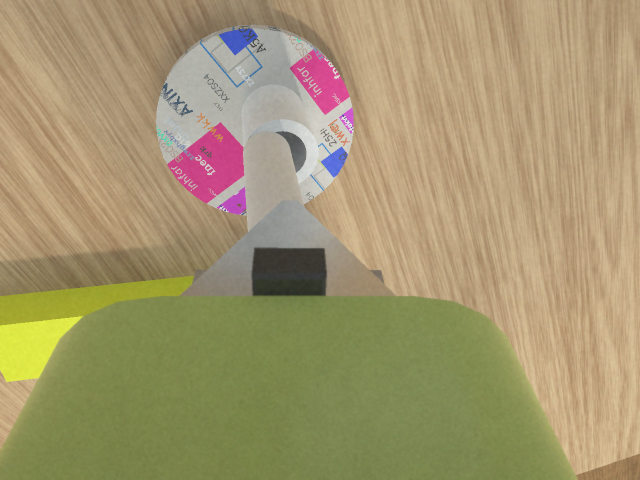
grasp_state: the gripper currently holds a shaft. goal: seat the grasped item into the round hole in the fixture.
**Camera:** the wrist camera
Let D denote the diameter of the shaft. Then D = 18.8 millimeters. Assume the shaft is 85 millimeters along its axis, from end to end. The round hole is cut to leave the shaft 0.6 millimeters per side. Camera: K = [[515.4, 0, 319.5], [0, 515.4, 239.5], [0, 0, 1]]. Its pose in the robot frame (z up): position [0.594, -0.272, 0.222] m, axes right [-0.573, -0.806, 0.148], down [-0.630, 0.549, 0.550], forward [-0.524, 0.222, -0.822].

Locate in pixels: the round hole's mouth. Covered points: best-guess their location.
(281, 154)

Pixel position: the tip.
(266, 153)

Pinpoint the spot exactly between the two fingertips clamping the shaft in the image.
(289, 244)

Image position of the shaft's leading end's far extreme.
(271, 174)

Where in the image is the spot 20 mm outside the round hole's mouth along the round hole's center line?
(286, 177)

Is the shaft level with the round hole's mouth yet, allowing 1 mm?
yes

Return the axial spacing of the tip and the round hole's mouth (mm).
0.2 mm

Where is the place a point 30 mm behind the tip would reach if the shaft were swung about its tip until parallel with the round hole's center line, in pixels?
(272, 189)

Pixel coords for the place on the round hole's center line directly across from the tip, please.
(281, 155)

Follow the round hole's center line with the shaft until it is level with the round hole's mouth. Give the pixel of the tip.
(266, 153)

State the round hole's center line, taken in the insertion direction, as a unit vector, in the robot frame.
[0.00, 0.00, -1.00]

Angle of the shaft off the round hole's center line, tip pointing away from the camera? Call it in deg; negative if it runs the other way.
0

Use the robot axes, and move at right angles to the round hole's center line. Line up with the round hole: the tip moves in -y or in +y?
-y

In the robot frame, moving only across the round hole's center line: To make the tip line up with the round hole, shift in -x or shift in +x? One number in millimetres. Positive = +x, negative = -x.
-4.3

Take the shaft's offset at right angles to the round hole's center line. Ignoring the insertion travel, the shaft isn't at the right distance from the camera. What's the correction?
Move it farther from the camera.
